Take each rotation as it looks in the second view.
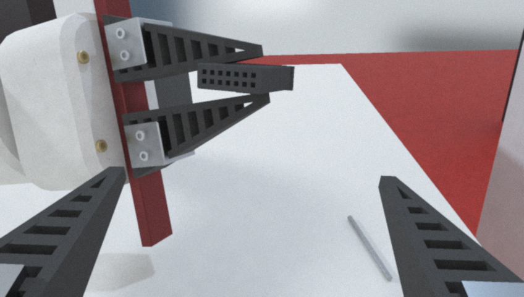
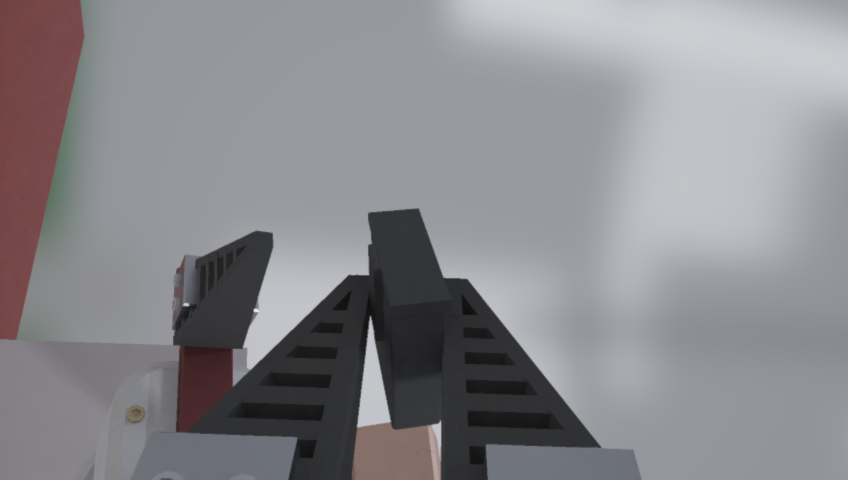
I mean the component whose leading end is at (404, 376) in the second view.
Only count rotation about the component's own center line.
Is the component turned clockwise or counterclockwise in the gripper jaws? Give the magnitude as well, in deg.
Counterclockwise, 13°
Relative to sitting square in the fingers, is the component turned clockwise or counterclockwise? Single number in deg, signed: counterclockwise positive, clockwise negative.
13
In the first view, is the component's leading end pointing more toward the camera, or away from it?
Toward
